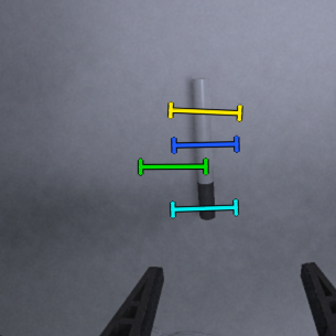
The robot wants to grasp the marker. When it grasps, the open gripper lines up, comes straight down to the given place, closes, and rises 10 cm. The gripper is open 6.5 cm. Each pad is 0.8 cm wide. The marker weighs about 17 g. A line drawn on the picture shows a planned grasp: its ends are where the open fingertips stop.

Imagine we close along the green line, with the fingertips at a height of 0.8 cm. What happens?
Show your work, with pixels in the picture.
Open fingertips: [140, 166] and [205, 166]
Way in: a finger hits the marker at [205, 172].
Answer: A finger hits the marker on the way in.
